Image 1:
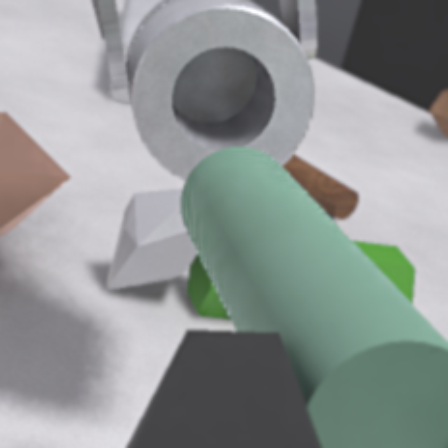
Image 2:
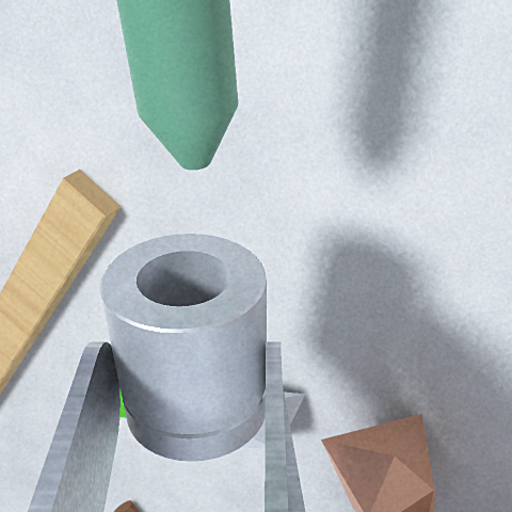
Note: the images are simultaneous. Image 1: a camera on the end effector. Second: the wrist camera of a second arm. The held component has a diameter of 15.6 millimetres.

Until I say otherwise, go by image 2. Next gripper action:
Tilt the held component's rear end 3° to the right, pivoting on its tip. Shift the held component 4 mm to the left and 9 mm nearer to the camera. Then push it straight in.
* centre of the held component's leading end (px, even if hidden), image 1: [226, 188]
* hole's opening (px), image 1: [223, 99]
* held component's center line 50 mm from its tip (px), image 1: [298, 291]
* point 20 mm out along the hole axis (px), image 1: [238, 124]
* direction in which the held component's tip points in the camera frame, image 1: [-0.09, -0.30, 0.95]
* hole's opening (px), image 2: [183, 277]
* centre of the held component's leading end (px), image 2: [195, 162]
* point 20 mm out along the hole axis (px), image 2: [172, 167]
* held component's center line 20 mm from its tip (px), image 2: [178, 32]
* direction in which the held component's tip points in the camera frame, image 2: [0.05, 0.71, 0.70]
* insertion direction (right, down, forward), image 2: [0.00, 0.72, 0.70]
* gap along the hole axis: 16 mm
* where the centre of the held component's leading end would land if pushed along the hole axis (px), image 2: [202, 245]
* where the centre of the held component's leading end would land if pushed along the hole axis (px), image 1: [216, 164]

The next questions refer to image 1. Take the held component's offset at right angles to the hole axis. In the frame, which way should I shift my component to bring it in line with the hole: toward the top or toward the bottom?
top

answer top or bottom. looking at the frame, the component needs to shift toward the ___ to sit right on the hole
top
